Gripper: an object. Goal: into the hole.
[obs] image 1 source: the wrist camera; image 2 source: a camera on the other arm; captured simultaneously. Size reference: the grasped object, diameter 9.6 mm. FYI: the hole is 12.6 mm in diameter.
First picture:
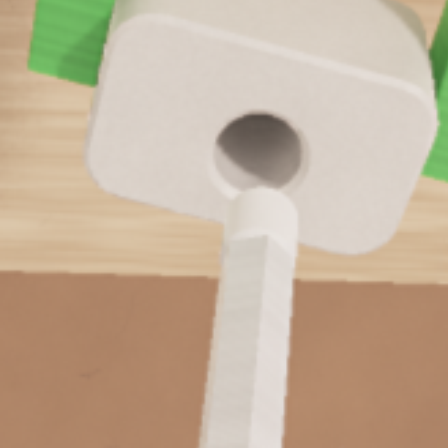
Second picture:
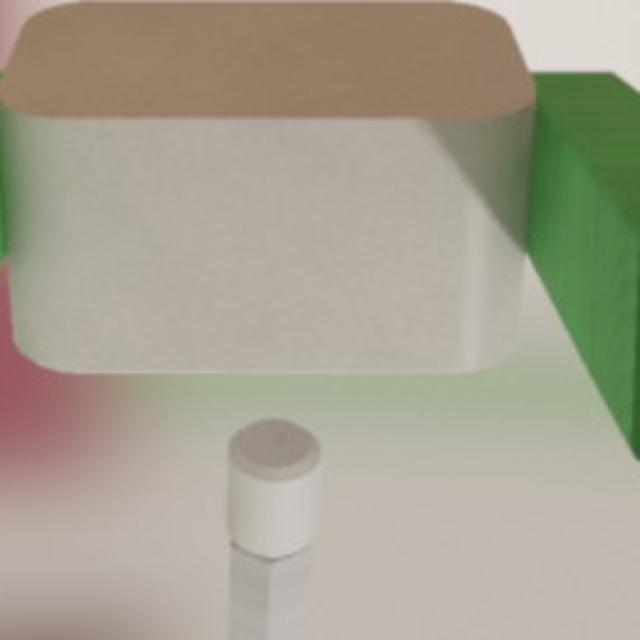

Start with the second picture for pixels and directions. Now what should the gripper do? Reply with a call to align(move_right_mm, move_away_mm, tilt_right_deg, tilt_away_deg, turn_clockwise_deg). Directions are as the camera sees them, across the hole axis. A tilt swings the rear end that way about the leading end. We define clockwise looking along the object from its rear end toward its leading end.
align(-0.3, 1.9, 2, -2, 0)
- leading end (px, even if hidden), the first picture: [262, 215]
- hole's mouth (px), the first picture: [257, 158]
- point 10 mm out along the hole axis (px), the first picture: [256, 196]
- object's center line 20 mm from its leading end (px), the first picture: [253, 306]
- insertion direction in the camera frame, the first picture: [0.04, -0.73, 0.69]
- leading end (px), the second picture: [274, 442]
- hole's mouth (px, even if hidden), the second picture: [272, 282]
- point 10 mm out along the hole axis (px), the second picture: [272, 368]
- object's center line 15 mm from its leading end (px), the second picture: [269, 557]
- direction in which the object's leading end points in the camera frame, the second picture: [0.04, -0.92, -0.38]
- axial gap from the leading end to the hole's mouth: 17.6 mm
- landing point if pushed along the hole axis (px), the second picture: [275, 292]
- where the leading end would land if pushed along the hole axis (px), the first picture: [263, 147]
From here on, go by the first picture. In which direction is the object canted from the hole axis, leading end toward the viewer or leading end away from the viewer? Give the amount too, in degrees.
toward, 1.1°
